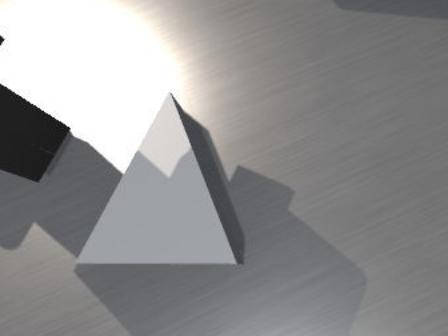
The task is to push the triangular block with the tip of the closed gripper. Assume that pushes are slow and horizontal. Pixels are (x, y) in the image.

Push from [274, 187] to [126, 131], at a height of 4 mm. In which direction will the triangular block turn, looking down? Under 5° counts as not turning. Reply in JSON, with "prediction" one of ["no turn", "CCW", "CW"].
{"prediction": "CCW"}
